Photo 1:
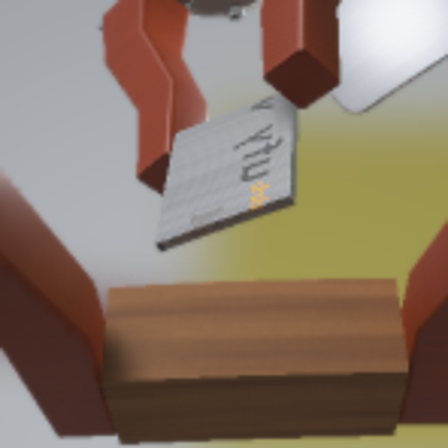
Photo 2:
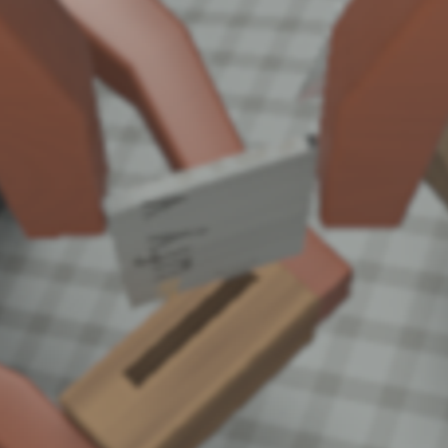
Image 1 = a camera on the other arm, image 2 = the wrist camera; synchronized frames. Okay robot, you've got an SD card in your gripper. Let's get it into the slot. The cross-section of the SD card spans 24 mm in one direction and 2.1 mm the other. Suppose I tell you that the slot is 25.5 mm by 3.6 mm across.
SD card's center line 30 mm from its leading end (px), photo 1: (235, 120)
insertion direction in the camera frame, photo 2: [-0.01, 0.36, 0.93]

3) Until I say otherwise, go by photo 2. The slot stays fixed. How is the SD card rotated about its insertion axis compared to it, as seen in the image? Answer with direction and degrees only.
clockwise 25.6 degrees

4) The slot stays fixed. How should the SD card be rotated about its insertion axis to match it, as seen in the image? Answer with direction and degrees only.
counterclockwise 25.6 degrees
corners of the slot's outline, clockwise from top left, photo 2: (120, 373), (243, 263), (260, 278), (137, 389)
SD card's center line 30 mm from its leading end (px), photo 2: (212, 179)

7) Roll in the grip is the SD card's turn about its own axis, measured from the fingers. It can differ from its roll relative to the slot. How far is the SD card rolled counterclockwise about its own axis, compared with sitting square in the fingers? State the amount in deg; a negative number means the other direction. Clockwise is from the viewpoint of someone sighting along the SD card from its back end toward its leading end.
17.3
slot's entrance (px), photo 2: (191, 324)
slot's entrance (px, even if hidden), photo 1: (234, 305)

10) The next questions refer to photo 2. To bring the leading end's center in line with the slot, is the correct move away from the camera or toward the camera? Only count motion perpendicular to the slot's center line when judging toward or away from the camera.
away

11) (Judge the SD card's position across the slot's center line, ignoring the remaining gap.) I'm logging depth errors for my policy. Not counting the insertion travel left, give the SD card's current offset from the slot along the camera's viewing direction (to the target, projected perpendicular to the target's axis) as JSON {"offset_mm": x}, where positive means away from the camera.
{"offset_mm": -2.0}
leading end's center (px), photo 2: (214, 274)
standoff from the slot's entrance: 19.6 mm
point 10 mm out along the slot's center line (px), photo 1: (233, 252)
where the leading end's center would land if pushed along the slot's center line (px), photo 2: (218, 334)
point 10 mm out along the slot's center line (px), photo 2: (188, 295)

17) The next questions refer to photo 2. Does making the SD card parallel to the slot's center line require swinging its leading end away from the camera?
no

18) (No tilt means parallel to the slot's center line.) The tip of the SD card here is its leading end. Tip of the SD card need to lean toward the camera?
Yes

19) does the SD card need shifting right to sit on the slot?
no

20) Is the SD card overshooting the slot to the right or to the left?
right
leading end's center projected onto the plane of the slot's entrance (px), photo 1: (223, 322)
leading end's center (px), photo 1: (222, 225)

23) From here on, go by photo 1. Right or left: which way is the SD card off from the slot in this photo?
It's off to the left.

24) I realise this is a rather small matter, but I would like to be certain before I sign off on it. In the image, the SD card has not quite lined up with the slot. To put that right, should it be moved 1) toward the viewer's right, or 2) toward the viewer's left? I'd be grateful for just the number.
1

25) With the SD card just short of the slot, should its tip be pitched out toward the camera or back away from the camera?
Back away from the camera

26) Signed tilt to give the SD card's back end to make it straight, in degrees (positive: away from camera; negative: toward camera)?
-5.5°
